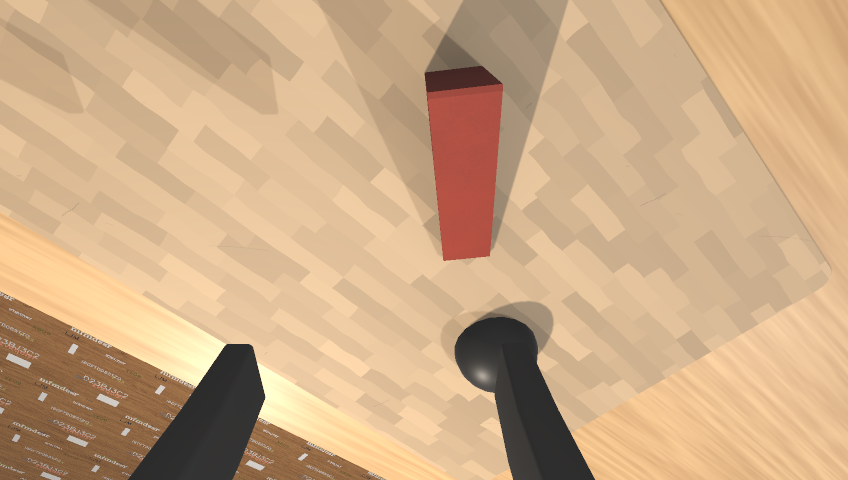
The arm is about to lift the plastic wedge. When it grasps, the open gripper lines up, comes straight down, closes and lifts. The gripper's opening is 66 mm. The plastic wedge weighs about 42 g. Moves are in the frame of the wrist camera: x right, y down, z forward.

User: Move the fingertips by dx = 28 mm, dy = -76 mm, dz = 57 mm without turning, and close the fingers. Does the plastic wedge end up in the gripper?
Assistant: Yes.

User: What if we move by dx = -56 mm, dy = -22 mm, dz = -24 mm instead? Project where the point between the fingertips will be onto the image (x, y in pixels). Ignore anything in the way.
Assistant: [115, 305]
